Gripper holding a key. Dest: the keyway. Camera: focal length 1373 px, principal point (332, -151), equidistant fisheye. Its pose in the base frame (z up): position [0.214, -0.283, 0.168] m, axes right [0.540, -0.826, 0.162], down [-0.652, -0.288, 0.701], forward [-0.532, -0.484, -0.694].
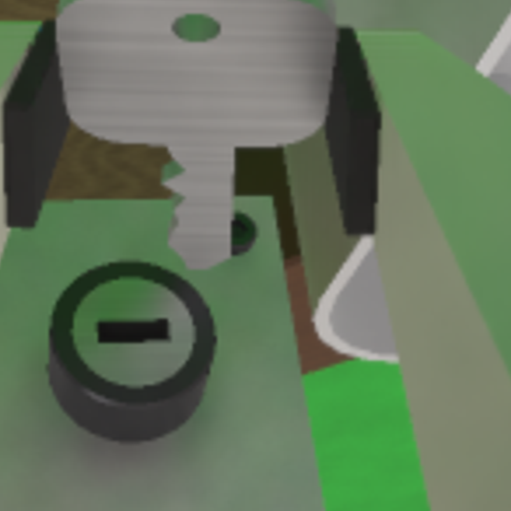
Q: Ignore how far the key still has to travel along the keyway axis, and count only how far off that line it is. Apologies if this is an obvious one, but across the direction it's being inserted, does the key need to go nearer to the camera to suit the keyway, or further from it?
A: nearer

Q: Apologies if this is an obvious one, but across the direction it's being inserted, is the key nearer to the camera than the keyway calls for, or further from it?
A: further

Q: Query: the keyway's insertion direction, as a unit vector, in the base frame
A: [-0.93, -0.38, 0.00]

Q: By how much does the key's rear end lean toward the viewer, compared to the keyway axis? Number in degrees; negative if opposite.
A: +4

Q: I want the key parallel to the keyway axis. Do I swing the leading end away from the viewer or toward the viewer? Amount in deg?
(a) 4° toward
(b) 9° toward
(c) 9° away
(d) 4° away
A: a

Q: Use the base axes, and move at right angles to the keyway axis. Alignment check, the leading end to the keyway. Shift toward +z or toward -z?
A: +z

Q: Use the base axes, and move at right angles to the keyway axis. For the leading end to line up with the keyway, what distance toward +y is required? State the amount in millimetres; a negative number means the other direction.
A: +7

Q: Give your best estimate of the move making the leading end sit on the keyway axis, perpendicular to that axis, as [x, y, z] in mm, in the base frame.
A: [-2.9, 7.0, 7.3]

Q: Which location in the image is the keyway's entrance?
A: (133, 331)

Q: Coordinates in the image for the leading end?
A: (198, 261)

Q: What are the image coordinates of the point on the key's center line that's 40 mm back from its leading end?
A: (196, 53)

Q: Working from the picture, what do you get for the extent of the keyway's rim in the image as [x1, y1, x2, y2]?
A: [96, 319, 170, 343]

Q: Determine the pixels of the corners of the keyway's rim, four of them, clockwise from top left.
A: (96, 321), (168, 319), (170, 341), (98, 343)

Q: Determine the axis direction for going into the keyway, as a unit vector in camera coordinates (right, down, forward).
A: [-0.19, 0.71, 0.68]

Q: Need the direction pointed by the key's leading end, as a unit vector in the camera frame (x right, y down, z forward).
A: [-0.08, 0.69, 0.72]

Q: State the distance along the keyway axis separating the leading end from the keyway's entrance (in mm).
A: 2 mm

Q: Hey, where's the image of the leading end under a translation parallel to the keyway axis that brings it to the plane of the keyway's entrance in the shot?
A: (196, 269)

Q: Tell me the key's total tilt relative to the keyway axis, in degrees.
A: 7°
